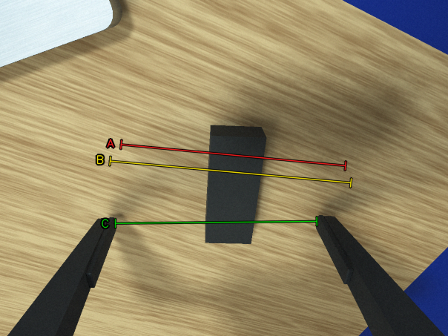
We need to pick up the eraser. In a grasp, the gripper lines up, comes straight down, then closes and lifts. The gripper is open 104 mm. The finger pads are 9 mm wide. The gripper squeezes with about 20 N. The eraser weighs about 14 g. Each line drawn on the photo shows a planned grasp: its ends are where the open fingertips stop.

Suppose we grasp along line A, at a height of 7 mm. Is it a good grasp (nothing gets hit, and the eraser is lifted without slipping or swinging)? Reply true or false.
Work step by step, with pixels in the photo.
Open fingertips: (121, 144) and (345, 165)
Way in: clear.
The fingers overlap it by 6 mm from their tips.
Width at the pads: 23 mm
Once gripped, the pads press on it head-on.
Weight: about 14 g
Center of mass: (231, 187), 18 mm horizontally from the middle of where it's gripped
The pads can hold that.
Answer: true
